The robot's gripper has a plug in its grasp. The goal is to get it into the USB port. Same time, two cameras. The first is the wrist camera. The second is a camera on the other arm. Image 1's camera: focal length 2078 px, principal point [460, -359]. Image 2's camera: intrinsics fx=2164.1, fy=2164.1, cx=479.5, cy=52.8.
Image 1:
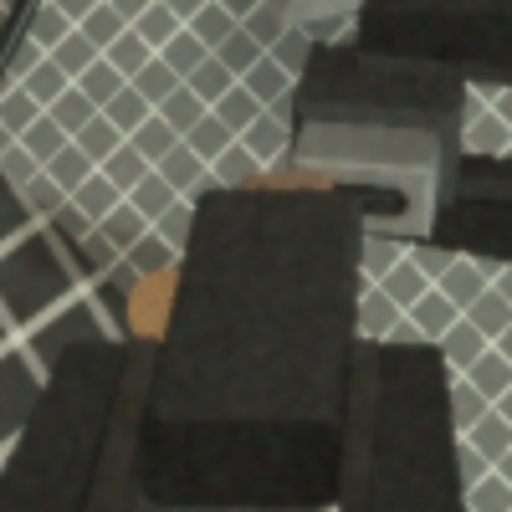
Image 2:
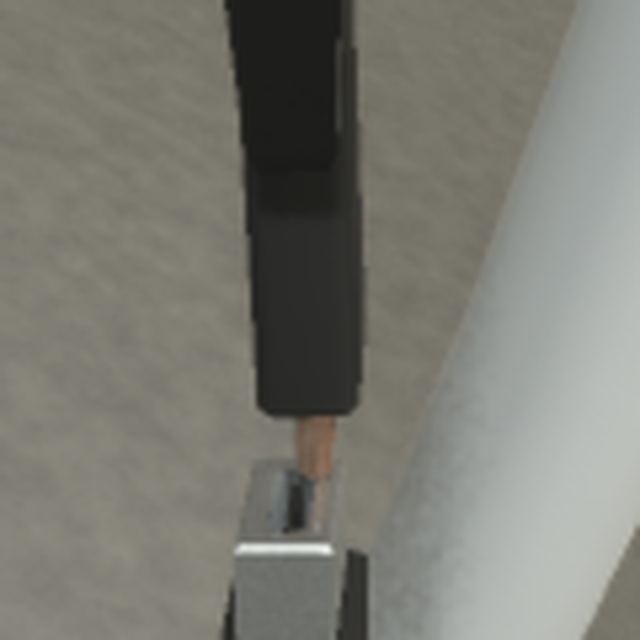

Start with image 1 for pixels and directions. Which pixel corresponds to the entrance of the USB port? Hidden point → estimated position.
[360, 199]
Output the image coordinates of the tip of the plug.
[286, 183]
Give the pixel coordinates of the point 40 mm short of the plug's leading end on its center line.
[242, 459]
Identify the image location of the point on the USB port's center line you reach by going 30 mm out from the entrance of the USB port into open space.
[311, 386]
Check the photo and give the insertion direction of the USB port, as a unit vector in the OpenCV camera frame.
[0.08, -0.21, 0.97]
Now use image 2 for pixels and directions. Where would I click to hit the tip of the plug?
[317, 448]
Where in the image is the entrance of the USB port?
[292, 500]
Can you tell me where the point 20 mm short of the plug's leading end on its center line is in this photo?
[305, 206]
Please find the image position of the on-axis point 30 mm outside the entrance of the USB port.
[285, 100]
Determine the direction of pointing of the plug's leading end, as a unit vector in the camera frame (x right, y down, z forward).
[0.01, 0.92, 0.39]
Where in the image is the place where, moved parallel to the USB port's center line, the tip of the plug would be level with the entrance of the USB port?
[317, 453]
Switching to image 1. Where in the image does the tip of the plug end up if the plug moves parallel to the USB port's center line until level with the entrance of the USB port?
[287, 181]
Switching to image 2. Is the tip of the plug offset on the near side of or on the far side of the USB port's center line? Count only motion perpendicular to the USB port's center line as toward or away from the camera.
Far side
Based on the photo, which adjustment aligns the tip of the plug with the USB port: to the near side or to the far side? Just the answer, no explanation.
Near side
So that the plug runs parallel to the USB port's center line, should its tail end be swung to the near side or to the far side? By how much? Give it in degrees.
Far side, 4 degrees
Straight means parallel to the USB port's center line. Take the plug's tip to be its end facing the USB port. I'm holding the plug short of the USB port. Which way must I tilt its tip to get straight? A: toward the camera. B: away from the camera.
A
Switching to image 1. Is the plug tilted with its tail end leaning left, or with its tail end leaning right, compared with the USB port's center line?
Right
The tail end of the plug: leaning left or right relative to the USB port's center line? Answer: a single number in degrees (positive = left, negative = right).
-5
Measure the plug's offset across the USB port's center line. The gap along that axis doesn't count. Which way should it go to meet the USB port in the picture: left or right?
Right
